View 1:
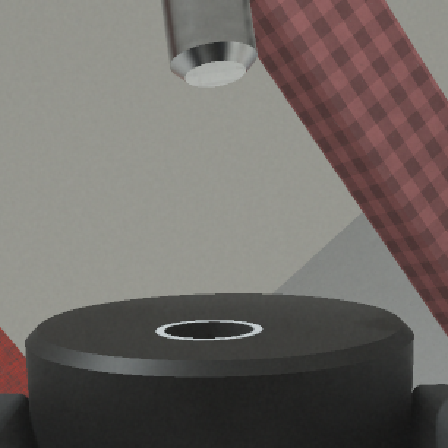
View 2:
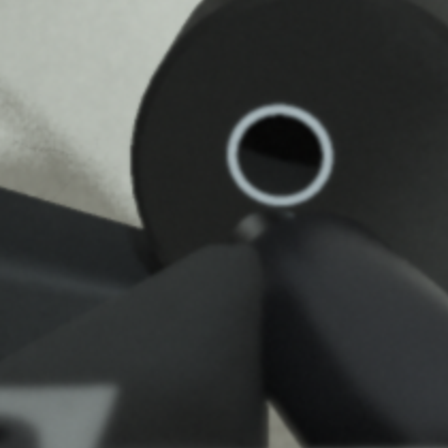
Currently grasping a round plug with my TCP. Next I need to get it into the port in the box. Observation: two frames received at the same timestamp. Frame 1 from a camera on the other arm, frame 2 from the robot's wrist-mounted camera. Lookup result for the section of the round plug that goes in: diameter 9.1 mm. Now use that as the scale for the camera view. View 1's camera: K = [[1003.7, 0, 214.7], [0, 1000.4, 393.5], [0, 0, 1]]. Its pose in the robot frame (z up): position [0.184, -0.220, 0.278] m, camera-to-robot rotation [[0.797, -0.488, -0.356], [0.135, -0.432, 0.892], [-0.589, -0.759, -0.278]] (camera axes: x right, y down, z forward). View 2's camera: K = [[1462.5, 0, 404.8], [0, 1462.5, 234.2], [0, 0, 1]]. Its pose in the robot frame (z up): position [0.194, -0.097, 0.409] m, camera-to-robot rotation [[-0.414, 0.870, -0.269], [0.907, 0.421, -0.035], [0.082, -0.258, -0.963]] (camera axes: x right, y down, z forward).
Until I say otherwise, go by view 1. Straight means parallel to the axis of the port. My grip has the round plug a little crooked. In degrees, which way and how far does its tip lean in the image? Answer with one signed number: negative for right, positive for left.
-7°

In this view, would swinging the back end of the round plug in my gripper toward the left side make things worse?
Yes

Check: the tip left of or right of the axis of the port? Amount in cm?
Right, 0.12 cm

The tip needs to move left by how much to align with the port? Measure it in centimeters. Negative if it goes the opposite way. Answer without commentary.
+0.12

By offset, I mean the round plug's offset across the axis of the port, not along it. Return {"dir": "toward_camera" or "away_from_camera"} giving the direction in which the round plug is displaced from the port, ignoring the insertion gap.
{"dir": "away_from_camera"}

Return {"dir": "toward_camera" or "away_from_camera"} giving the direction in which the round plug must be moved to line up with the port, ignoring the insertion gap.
{"dir": "toward_camera"}

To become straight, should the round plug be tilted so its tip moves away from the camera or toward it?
It should be tilted so its tip moves away from the camera.

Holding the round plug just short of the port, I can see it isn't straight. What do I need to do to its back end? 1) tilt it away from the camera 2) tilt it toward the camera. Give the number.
2
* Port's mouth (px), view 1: [209, 329]
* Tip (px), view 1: [215, 74]
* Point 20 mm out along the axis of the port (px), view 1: [205, 140]
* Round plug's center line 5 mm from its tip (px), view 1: [208, 27]
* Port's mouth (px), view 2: [280, 155]
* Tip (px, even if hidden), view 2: [266, 251]
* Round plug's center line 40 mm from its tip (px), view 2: [423, 422]
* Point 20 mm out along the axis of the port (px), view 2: [266, 215]
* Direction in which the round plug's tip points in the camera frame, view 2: [-0.36, -0.29, 0.89]
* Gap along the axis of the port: 2.66 cm
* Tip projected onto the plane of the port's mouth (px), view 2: [283, 167]
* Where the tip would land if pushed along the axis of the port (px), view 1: [220, 328]
